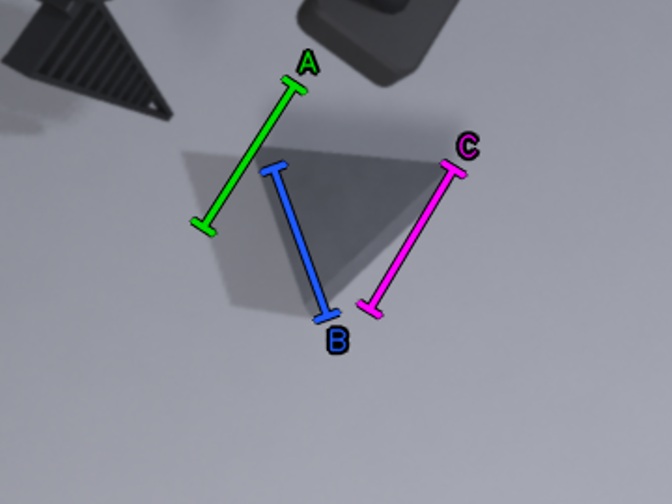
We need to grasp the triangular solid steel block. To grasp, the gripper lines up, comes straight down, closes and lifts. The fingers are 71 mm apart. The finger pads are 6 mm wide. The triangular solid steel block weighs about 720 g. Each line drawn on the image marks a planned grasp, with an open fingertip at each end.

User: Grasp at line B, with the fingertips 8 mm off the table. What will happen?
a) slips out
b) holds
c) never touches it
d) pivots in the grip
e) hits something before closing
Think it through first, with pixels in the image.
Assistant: Open fingertips: (273, 168) and (327, 316)
Way in: a finger hits the triangular solid steel block at (257, 146).
Answer: e
